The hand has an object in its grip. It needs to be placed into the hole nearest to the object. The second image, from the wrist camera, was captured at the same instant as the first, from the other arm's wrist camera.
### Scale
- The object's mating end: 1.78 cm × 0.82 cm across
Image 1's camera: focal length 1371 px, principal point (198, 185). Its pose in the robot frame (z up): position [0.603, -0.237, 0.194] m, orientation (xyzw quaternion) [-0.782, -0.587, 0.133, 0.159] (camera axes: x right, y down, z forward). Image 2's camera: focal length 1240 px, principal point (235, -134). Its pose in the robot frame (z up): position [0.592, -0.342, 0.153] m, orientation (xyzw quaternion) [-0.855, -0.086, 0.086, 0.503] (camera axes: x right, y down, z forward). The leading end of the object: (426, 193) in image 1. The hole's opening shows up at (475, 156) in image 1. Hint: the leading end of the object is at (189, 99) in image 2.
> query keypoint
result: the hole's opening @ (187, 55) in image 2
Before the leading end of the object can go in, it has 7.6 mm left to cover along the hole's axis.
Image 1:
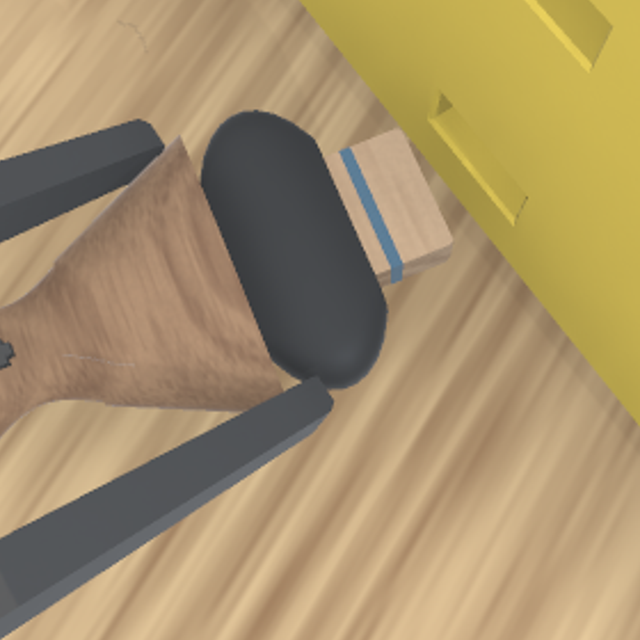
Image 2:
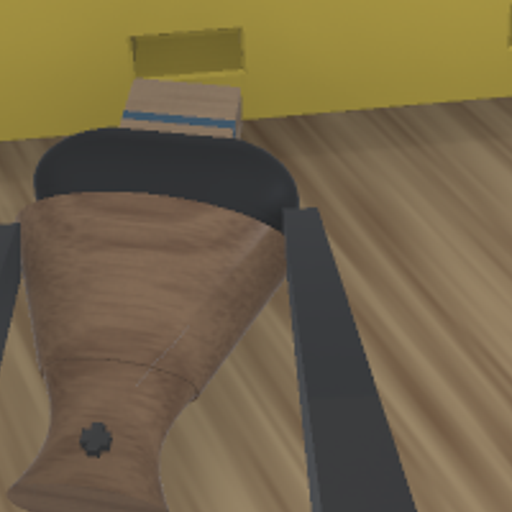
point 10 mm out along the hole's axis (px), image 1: (415, 194)
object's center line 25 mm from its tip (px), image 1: (256, 261)
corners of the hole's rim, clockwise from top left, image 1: (438, 91), (524, 195), (511, 220), (430, 120)
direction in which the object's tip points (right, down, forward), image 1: [0.93, -0.37, 0.01]
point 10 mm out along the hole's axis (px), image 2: (189, 93)
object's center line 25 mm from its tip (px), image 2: (158, 223)
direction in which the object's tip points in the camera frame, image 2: [0.15, -0.59, 0.80]
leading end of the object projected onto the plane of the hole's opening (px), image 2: (187, 70)
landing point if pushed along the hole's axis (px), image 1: (470, 165)
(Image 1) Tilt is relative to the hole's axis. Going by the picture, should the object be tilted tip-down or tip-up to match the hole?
tip-up
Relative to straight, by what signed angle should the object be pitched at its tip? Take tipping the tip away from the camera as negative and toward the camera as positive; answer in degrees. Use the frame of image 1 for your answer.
-10°
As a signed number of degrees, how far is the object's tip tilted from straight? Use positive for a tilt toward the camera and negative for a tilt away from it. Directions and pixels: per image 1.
+10°
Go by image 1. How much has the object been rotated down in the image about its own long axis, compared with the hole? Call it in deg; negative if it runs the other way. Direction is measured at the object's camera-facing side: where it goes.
+2
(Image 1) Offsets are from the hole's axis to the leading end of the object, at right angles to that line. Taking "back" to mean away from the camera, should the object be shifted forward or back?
forward
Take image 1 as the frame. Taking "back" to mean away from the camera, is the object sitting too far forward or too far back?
too far back
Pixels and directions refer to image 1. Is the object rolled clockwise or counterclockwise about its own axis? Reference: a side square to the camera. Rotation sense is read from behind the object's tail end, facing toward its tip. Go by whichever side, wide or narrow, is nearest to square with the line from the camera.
counterclockwise
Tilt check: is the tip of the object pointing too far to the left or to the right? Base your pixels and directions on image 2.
right
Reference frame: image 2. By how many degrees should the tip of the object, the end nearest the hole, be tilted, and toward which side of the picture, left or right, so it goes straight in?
12° to the left
